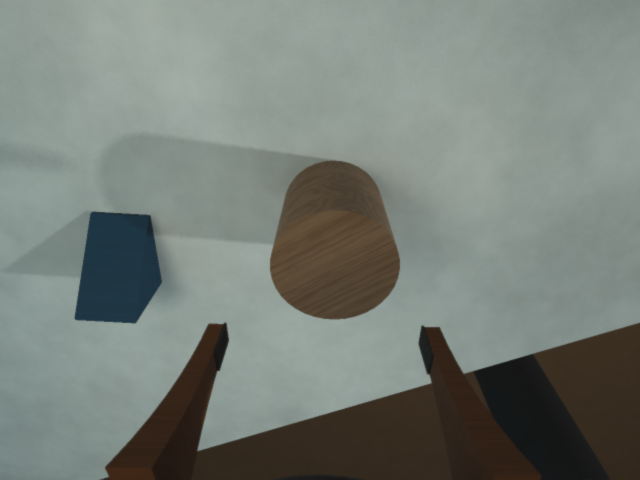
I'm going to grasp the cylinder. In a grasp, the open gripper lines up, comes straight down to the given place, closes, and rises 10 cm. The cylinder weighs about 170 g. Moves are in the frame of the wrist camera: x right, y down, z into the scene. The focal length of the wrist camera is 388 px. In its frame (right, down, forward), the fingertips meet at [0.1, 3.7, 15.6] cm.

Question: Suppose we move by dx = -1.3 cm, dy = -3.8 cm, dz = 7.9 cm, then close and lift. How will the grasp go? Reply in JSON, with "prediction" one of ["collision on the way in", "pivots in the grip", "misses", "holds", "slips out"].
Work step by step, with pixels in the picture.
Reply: Open fingertips: [238, 237] and [365, 239]
Their height above the table: 4.4 cm
Way in: a finger hits the cylinder at [372, 262].
Answer: {"prediction": "collision on the way in"}

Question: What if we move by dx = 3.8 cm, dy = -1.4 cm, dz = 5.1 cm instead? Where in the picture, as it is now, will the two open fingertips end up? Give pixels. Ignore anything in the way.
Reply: [321, 282] and [466, 284]

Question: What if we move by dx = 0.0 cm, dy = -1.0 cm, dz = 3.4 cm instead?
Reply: [244, 295] and [401, 297]

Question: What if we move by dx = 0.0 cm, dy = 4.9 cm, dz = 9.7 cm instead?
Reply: [263, 370] and [381, 372]

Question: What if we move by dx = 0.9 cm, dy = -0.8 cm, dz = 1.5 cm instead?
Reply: [255, 304] and [430, 307]
